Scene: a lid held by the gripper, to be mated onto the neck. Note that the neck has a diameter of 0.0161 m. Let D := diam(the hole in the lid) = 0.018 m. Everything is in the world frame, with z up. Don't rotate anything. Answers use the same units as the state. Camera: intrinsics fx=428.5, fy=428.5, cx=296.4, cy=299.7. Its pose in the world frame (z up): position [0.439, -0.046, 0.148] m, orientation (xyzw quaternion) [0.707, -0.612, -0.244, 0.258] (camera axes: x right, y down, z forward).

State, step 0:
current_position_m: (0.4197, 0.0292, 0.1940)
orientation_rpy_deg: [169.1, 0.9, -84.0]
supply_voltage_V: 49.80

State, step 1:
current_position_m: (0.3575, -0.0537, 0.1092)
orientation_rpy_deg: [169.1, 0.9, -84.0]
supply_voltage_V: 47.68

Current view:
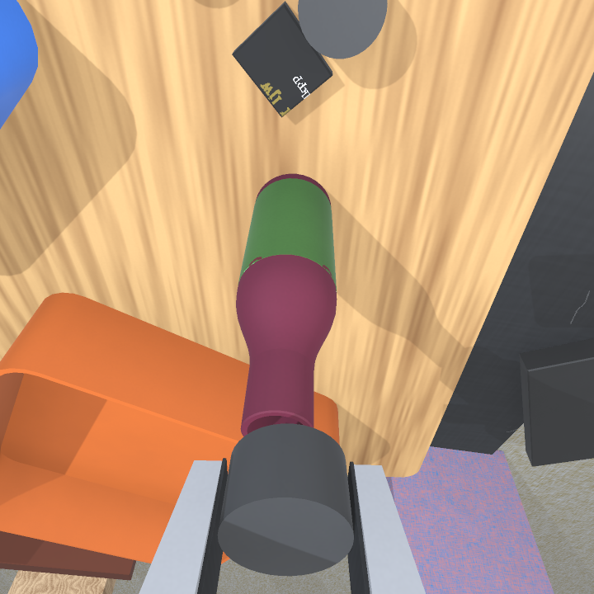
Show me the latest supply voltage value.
47.68 V
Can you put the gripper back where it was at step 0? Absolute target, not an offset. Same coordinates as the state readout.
(0.4197, 0.0292, 0.1940)
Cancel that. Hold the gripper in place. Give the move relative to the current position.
(0.0000, 0.0000, 0.0000)
